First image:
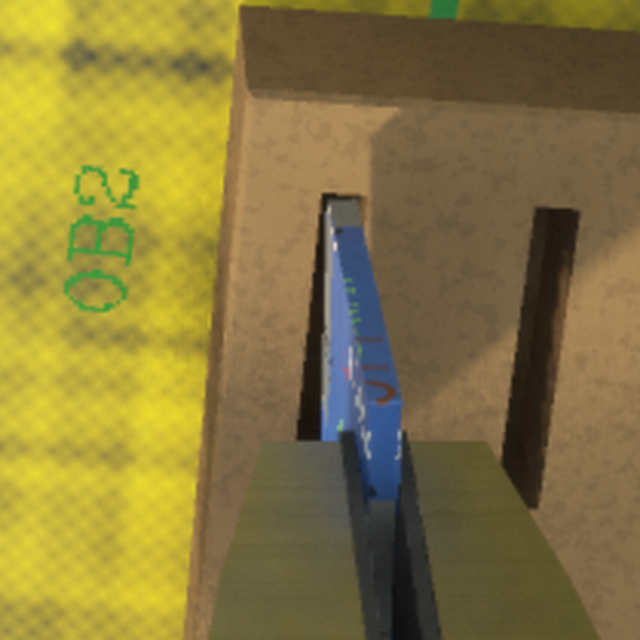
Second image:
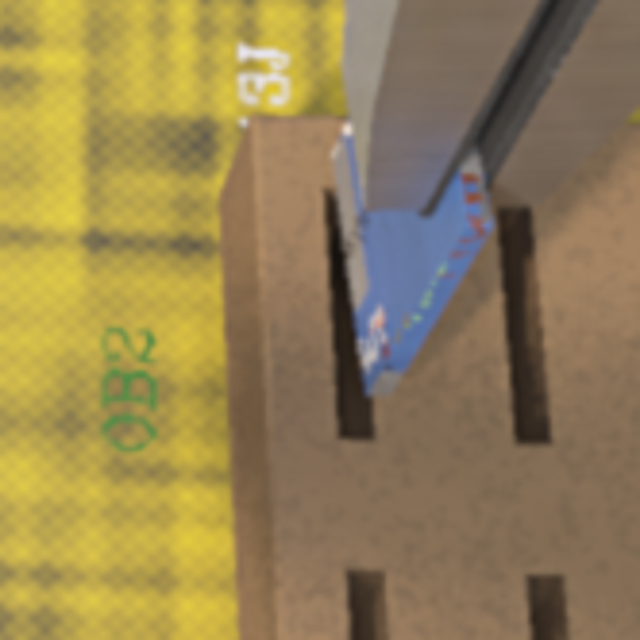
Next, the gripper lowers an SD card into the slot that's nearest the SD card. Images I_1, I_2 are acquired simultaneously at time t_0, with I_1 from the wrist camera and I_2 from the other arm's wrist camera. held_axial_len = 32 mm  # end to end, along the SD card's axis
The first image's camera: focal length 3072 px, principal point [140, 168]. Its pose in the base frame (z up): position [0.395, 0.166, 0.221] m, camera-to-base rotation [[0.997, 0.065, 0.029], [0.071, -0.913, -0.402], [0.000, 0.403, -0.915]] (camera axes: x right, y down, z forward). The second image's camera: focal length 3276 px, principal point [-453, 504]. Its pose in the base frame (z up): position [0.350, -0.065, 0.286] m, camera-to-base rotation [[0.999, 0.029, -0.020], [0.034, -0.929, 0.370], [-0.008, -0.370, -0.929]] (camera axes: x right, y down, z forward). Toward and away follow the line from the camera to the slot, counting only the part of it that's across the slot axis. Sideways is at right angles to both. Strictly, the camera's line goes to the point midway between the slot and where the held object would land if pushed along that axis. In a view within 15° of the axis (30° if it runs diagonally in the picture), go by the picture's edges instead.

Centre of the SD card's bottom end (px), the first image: [337, 349]
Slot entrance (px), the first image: [328, 348]
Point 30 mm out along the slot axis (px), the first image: [353, 557]
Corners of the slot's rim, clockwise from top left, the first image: [321, 192], [367, 195], [334, 497], [289, 495]
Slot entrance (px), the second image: [348, 311]
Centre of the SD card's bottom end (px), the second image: [360, 274]
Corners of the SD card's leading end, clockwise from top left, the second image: [331, 156], [354, 155], [390, 395], [366, 396]
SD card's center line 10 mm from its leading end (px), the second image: [388, 221]
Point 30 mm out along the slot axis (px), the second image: [429, 155]
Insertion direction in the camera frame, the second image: [0.01, 0.37, 0.93]
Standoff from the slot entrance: 3.9 mm
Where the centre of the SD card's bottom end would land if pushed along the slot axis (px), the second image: [350, 292]
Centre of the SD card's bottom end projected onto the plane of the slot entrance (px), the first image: [334, 326]

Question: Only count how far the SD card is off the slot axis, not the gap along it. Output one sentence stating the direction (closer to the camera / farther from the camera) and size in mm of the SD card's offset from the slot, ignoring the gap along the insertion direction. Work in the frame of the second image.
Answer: The SD card is 1.8 mm farther from the camera.

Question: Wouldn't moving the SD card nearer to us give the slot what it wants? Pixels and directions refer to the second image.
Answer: Yes

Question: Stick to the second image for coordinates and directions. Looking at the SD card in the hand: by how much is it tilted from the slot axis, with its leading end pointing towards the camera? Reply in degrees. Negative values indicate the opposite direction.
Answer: 2

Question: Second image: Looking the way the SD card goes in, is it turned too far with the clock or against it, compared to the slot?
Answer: Against it
